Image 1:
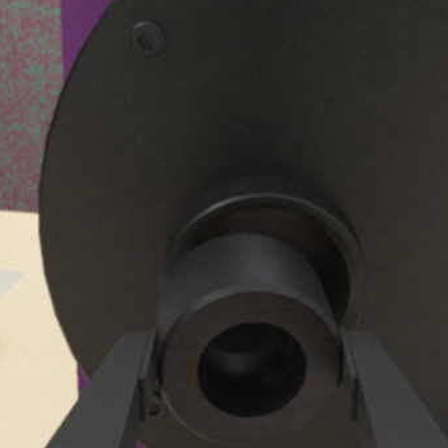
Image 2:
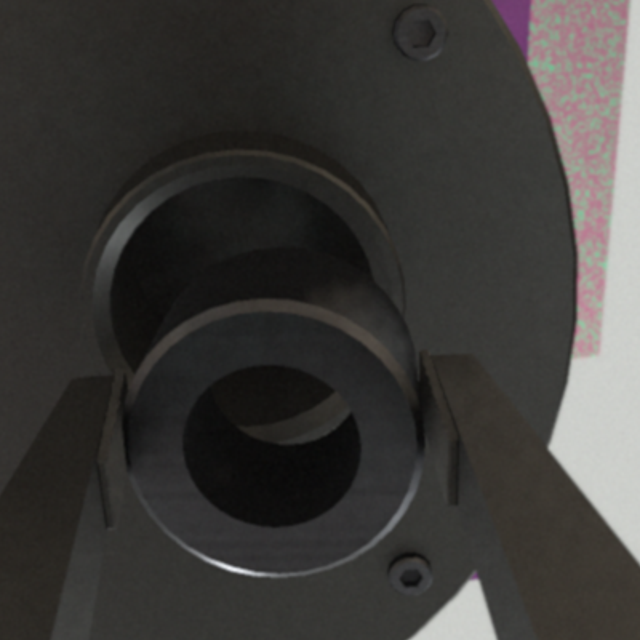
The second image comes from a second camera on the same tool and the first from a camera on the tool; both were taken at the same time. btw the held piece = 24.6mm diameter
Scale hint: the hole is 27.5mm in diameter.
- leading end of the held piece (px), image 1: [240, 311]
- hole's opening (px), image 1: [264, 294]
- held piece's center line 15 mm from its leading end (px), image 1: [251, 366]
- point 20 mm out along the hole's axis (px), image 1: [267, 355]
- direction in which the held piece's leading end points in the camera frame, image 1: [-0.10, -0.37, 0.92]
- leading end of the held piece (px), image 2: [285, 374]
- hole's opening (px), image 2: [243, 313]
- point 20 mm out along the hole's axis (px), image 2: [244, 396]
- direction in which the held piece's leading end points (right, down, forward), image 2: [0.06, -0.35, 0.94]
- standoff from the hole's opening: 11 mm
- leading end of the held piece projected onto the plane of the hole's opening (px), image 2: [281, 331]
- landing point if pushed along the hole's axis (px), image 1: [241, 281]
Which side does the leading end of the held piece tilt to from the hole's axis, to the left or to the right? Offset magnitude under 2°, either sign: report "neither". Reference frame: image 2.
right
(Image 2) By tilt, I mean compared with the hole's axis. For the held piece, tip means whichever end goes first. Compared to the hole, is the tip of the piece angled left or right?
Right.
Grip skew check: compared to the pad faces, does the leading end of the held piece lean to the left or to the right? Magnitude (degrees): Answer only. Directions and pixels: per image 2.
right, 6°
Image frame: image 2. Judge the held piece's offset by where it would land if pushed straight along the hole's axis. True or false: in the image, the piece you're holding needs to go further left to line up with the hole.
True
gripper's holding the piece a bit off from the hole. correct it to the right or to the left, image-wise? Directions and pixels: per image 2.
to the left
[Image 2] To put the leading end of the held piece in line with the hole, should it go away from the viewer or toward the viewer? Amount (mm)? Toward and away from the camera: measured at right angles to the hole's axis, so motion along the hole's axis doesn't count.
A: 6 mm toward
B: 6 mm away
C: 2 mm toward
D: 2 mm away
C
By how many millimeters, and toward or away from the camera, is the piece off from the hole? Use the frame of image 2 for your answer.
2 mm away from the camera.
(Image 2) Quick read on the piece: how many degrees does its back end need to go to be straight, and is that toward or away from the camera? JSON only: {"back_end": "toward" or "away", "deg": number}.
{"back_end": "away", "deg": 3}
